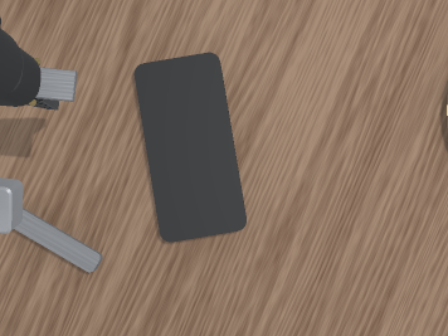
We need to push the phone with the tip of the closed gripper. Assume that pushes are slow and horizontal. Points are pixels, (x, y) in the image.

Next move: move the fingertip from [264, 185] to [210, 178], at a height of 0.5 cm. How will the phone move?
It slides, and turns clockwise by about 15° (seen from above).
